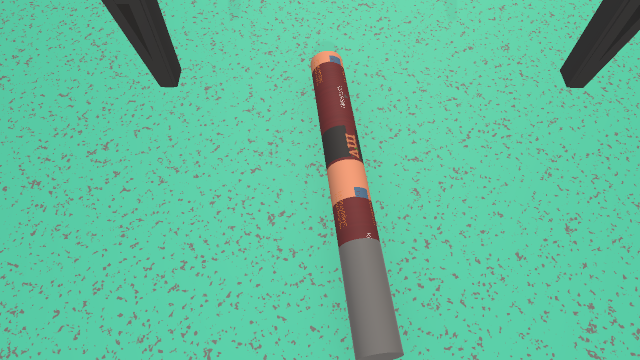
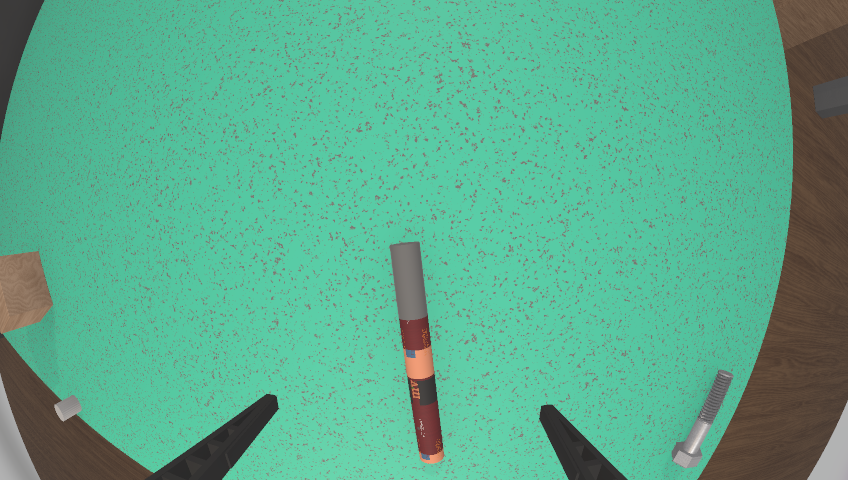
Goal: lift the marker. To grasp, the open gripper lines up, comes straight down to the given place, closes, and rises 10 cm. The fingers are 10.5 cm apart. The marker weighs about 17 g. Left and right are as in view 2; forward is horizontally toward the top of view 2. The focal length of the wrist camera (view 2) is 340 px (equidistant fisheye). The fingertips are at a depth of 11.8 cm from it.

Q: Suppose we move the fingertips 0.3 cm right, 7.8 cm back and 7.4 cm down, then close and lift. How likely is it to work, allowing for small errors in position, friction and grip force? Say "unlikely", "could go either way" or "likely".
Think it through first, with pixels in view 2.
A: Open fingertips: (343, 443) and (499, 447)
Their height above the table: 0.2 cm
Way in: clear.
The fingers overlap it by 1.4 cm from their tips.
Width at the pads: 1.5 cm
Once gripped, the pads press on it head-on.
Weight: about 17 g
Center of mass: (419, 363), 6.9 cm horizontally from the middle of where it's gripped
The pads can hold that.
Answer: likely
